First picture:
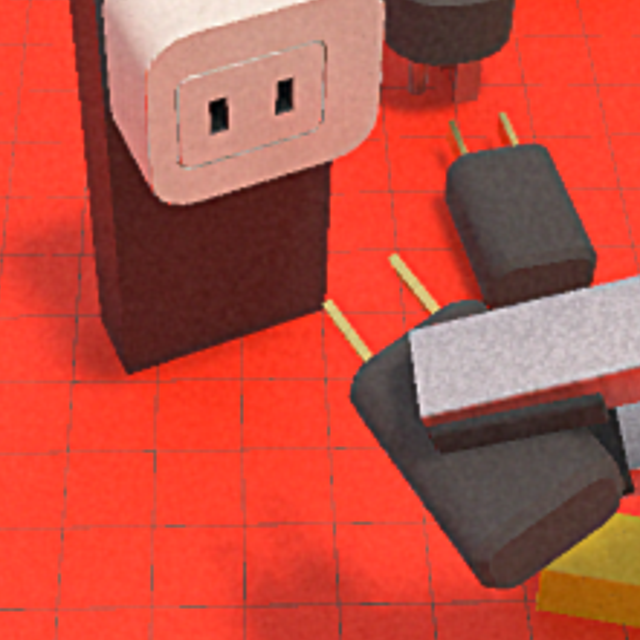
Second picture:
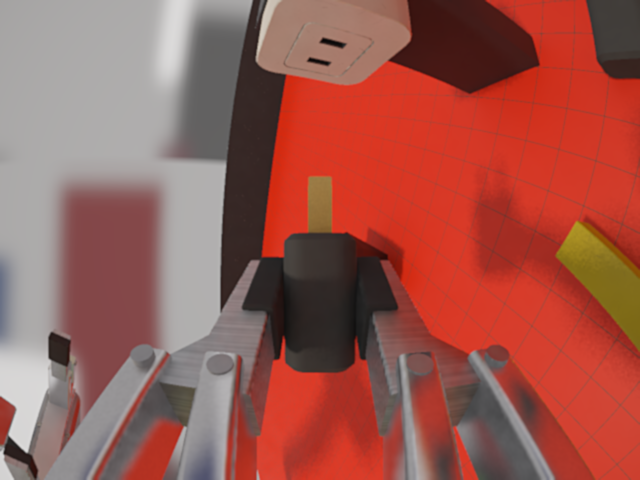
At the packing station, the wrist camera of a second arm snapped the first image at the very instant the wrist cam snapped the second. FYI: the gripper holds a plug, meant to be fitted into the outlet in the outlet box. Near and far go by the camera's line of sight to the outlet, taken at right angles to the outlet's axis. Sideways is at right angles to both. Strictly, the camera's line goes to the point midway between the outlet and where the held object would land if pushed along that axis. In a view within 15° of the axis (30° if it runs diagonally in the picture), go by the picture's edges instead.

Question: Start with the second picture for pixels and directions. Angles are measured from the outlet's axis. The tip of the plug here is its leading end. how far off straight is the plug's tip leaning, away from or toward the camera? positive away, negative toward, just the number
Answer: +6°
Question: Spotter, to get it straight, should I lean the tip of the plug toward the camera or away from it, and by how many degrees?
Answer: Toward the camera, 6°
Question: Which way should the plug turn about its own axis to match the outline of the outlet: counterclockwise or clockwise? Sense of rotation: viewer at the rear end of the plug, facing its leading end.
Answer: clockwise
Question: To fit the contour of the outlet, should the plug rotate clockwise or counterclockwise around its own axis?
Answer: clockwise
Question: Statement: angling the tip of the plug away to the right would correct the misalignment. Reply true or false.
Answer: true
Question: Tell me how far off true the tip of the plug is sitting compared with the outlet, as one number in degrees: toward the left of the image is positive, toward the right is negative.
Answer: 2°
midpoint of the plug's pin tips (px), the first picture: [363, 286]
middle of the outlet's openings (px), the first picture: [252, 106]
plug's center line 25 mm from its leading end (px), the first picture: [450, 398]
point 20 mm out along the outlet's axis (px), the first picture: [298, 181]
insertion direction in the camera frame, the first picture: [-0.39, -0.65, 0.65]
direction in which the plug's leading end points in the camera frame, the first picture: [-0.48, -0.62, 0.61]
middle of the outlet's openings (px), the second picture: [325, 52]
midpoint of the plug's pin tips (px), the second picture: [319, 182]
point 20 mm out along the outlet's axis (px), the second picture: [323, 104]
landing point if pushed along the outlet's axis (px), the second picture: [325, 52]
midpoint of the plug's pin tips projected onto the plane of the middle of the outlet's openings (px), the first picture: [252, 105]
